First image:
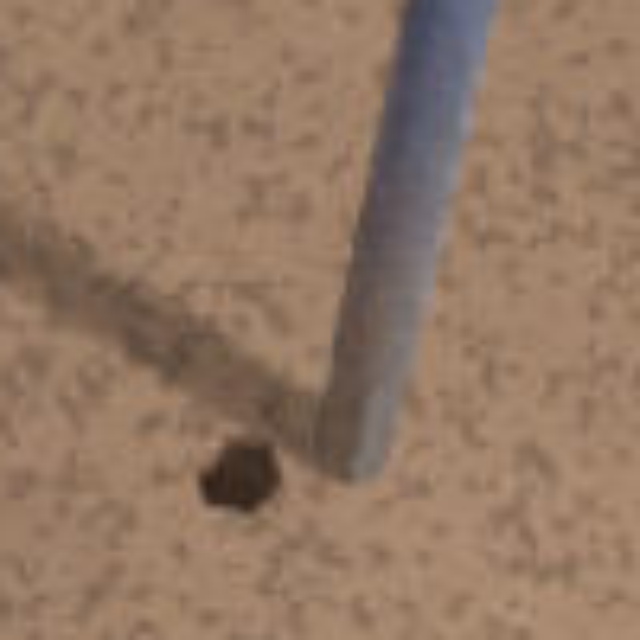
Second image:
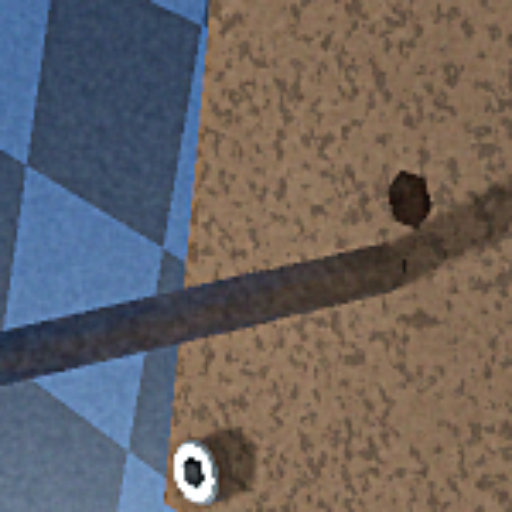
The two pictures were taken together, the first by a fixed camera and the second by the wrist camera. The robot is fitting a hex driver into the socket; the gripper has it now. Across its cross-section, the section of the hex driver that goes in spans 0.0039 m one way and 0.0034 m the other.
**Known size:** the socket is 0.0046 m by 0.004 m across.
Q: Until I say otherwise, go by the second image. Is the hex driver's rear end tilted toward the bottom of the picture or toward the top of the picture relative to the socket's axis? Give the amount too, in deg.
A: Down, 3°
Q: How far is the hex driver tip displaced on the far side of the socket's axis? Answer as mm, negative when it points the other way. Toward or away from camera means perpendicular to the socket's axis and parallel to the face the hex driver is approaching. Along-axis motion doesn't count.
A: 2.7
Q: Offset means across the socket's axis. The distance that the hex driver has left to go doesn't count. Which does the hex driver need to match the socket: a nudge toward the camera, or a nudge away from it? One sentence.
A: It needs a nudge toward the camera.
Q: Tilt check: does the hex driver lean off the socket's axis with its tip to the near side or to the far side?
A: Near side
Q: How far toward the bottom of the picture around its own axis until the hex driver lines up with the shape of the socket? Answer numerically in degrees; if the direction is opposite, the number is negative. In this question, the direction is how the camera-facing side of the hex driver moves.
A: -21
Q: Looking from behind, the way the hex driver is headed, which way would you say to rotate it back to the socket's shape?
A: Counterclockwise.
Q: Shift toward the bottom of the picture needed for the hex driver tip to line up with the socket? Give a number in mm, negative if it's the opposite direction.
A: -4.7
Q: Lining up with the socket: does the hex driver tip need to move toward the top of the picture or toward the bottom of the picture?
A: Up
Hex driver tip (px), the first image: [351, 452]
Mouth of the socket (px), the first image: [237, 473]
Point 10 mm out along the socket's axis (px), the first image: [238, 366]
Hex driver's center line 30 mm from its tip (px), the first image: [422, 133]
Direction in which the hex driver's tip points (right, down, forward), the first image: [-0.08, 0.51, 0.86]
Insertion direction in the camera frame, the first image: [0.01, 0.54, 0.84]
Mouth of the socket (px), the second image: [409, 199]
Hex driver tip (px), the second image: [390, 267]
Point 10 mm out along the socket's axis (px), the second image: [288, 221]
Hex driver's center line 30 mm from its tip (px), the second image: [14, 355]
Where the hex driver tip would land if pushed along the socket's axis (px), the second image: [393, 266]
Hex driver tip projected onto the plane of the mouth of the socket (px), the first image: [350, 455]
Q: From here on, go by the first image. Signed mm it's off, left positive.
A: -5.3 mm
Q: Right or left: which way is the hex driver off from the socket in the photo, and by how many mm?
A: Right, 5.3 mm
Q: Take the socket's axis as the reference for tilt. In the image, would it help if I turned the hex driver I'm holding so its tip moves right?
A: Yes
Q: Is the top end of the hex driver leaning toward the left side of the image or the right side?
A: Right side
